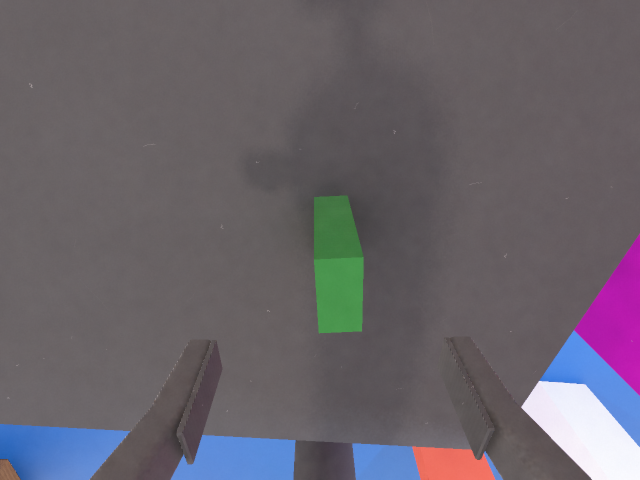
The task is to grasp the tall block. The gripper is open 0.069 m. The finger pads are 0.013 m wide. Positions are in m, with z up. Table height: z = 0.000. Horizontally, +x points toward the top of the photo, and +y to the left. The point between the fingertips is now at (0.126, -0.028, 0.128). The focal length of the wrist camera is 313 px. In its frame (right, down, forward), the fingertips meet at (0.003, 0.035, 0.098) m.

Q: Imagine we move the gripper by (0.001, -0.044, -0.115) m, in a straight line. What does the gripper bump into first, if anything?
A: The tall block

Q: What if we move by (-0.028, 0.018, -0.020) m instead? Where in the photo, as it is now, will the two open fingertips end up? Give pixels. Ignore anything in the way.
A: (199, 364) and (368, 362)

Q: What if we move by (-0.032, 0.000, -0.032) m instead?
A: (249, 347) and (402, 345)

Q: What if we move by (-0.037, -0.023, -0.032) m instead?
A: (301, 354) and (451, 352)
